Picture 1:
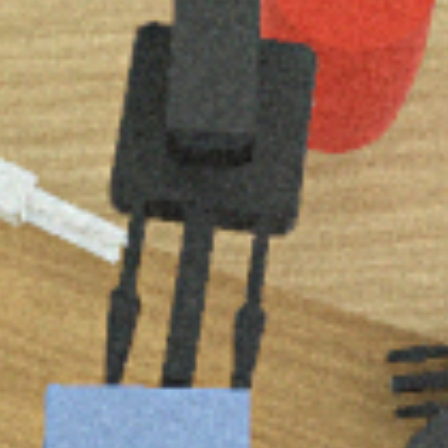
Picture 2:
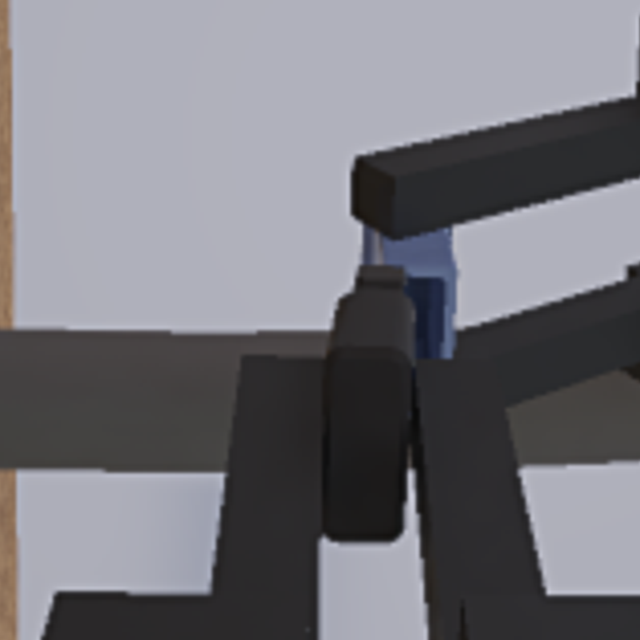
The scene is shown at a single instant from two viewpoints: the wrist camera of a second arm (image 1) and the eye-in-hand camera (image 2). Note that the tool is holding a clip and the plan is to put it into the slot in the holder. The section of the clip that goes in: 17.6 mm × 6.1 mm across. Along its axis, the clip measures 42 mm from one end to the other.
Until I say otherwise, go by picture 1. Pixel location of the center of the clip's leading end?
x=175, y=391
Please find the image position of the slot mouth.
x=148, y=395
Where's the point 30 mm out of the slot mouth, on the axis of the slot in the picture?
x=156, y=126
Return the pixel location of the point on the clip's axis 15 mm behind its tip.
x=194, y=263
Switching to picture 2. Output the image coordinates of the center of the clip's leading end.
x=379, y=325
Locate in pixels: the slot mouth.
x=416, y=342
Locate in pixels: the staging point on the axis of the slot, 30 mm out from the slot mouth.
x=435, y=455
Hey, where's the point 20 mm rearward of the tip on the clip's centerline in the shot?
x=373, y=377
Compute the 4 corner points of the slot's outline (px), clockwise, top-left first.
x=392, y=275, x=446, y=276, x=439, y=406, x=387, y=406
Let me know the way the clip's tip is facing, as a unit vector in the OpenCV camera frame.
[-0.02, -0.19, 0.98]
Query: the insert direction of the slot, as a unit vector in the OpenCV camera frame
[-0.10, -0.30, 0.95]
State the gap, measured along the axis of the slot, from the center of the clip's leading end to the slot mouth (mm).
1
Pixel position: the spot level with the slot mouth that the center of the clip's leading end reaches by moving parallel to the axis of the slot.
x=378, y=320
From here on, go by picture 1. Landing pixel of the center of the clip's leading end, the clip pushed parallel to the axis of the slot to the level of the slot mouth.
x=175, y=403
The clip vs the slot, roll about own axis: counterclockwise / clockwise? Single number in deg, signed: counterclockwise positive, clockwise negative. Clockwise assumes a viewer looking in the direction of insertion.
0
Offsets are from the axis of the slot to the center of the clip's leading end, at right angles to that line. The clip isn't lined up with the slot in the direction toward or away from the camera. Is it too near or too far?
Too far
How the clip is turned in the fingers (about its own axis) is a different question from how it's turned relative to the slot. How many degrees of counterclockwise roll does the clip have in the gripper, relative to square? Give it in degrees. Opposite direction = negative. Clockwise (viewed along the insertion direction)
0
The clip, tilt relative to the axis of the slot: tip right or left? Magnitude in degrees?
7° left
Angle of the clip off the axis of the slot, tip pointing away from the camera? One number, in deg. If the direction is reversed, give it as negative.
-5
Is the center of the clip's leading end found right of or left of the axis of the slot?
Right
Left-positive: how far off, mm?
-3 mm
